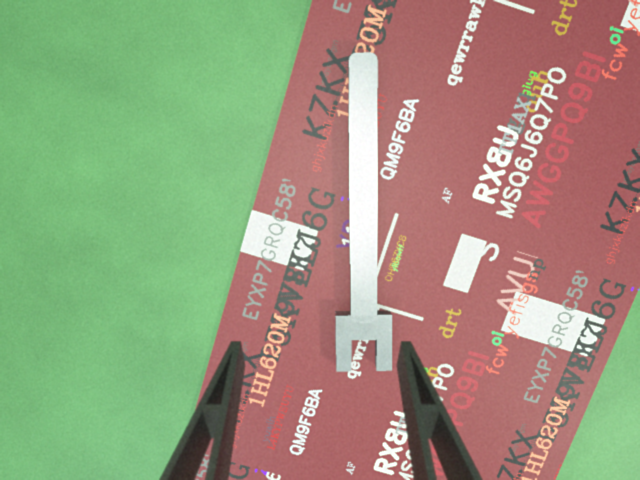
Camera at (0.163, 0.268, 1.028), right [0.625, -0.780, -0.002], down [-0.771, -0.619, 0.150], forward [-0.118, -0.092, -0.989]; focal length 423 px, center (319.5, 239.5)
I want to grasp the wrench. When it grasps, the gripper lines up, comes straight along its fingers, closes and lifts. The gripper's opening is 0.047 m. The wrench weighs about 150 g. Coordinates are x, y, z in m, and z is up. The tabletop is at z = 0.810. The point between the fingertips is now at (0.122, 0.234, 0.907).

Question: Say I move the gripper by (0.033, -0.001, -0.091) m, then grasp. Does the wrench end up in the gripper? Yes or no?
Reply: Yes

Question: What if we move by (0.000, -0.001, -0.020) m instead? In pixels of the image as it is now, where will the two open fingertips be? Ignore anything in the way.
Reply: (256, 330) and (390, 331)

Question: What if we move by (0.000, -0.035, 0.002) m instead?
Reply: (333, 424) and (487, 424)
